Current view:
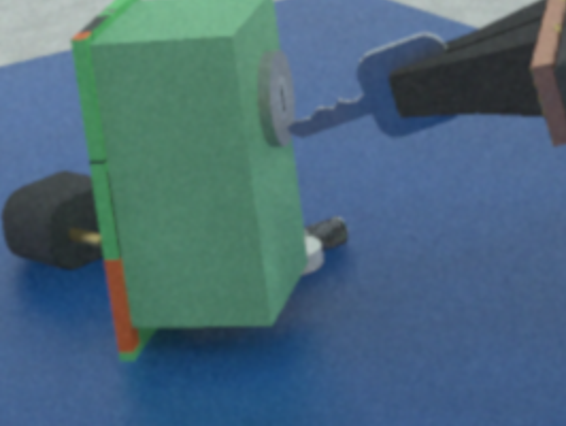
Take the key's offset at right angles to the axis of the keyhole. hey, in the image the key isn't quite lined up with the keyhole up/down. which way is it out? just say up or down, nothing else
down
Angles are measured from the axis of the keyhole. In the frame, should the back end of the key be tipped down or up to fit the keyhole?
down
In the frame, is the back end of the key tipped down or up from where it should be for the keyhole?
up
